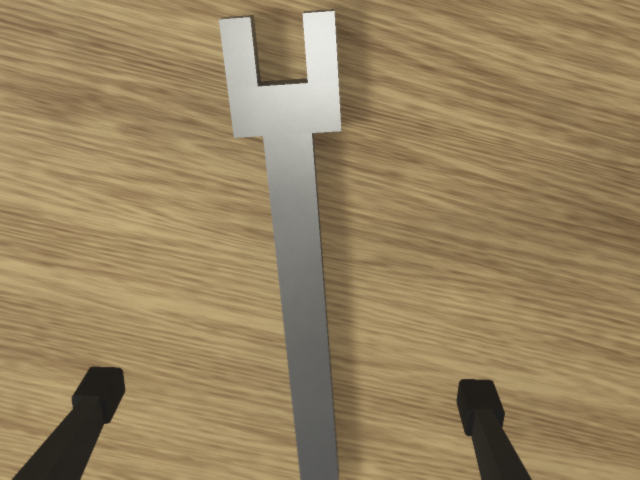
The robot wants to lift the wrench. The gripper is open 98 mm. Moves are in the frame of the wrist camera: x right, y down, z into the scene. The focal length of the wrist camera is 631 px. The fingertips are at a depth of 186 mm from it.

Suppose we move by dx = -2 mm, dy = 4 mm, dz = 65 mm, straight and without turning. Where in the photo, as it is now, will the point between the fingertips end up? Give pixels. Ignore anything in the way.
(292, 358)

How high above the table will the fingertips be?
17 mm

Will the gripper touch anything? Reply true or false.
false
